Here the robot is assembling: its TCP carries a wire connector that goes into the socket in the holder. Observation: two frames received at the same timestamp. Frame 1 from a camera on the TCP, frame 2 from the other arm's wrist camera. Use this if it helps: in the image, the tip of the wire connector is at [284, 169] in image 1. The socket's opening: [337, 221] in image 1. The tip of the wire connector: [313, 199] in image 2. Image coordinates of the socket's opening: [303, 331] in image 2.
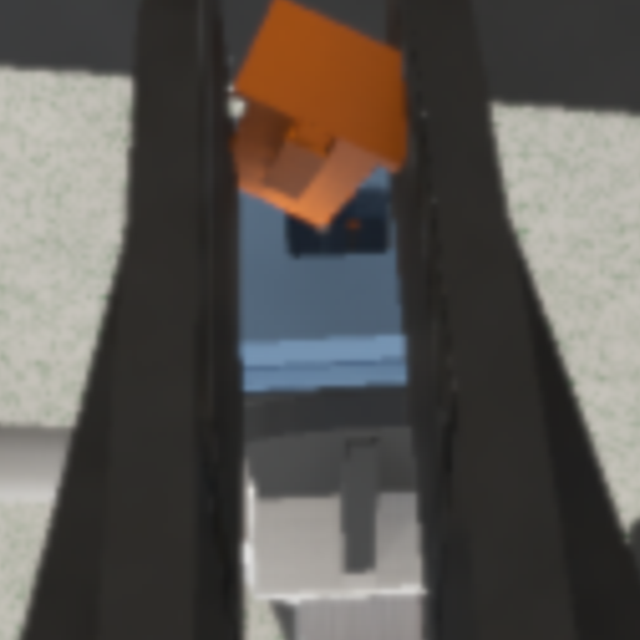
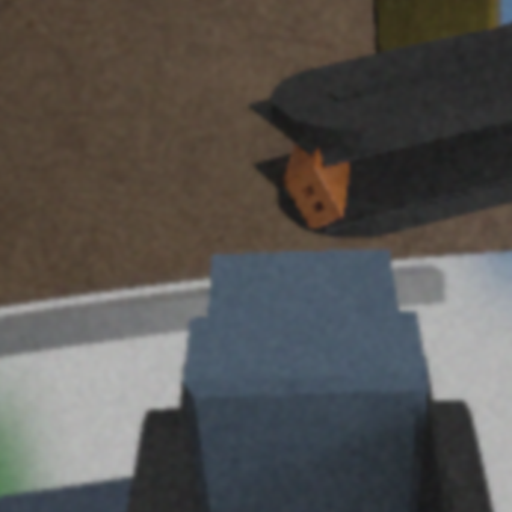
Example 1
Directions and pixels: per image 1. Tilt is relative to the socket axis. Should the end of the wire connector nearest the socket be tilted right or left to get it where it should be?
right

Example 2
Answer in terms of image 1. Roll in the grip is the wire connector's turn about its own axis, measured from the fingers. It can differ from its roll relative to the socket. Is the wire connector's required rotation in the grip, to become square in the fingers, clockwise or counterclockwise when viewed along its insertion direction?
Counterclockwise

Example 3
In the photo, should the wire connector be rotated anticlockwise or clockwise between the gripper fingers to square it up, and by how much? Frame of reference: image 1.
It should be rotated 27.3° anticlockwise between the fingers.

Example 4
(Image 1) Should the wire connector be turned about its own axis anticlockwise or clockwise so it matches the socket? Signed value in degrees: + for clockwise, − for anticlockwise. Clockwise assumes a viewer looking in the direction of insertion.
-26.9

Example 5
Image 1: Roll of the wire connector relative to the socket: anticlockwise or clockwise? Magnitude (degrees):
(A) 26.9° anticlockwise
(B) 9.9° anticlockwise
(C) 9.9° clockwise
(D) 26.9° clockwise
D

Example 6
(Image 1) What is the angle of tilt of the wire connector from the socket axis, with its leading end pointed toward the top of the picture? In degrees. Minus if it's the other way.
5.7

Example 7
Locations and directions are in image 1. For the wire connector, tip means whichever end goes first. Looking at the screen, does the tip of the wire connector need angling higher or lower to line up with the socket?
Lower

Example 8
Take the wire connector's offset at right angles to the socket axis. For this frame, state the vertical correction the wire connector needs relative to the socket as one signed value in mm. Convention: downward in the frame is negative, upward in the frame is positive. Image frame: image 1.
+2.1 mm

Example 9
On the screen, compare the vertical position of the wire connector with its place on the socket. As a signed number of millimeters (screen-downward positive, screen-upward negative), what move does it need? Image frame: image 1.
-2.1 mm

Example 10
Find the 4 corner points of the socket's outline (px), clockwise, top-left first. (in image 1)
[283, 191], [388, 185], [392, 252], [286, 258]

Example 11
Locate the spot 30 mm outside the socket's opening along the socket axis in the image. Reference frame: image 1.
[337, 113]

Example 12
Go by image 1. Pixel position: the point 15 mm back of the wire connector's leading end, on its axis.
[310, 128]

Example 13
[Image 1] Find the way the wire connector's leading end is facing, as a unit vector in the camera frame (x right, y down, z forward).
[-0.03, 0.15, 0.99]

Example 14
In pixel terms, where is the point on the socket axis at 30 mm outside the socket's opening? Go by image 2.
[298, 201]

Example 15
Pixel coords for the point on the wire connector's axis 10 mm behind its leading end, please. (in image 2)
[318, 171]

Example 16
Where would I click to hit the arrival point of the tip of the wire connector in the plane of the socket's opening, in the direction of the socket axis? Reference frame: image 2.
[320, 305]

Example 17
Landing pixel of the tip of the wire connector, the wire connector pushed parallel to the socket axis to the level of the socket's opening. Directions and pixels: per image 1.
[294, 247]

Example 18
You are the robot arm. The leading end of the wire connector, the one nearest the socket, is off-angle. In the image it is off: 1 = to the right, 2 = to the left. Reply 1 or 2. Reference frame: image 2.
2

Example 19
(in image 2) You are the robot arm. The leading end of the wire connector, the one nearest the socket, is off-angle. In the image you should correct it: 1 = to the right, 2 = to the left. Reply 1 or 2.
1
